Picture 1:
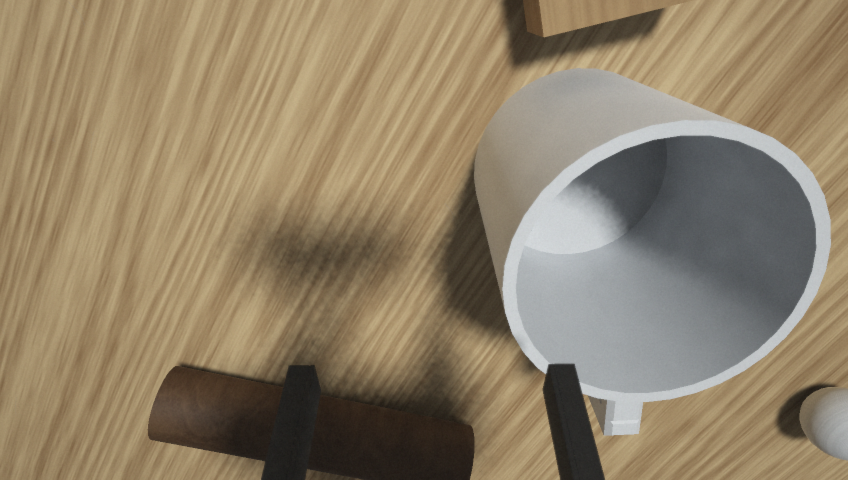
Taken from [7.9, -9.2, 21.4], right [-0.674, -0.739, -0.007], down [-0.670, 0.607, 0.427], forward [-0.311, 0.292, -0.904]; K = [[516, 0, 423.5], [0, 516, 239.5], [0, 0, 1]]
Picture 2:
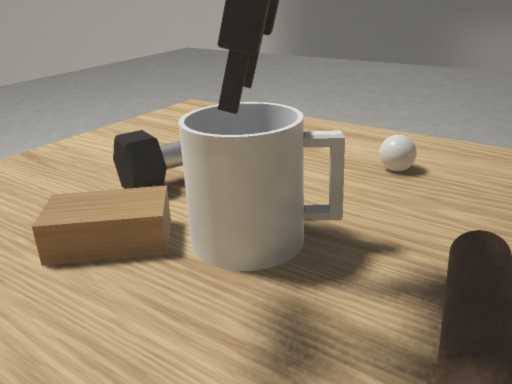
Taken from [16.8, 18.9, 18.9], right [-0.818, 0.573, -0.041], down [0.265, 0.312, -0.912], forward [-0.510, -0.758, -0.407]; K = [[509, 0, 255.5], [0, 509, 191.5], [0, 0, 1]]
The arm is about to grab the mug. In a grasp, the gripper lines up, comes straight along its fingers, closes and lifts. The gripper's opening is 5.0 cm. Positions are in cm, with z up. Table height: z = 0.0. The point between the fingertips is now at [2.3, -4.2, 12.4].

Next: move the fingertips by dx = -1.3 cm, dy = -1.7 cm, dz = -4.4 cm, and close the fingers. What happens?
It's held firmly, and lifts cleanly.

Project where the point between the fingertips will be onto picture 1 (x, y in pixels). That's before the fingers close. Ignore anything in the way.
[503, 273]
